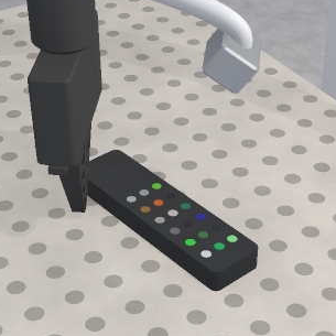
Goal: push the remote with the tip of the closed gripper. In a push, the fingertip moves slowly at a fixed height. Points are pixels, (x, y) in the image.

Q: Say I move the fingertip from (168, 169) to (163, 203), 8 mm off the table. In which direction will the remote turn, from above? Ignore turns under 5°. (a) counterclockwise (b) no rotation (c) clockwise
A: a
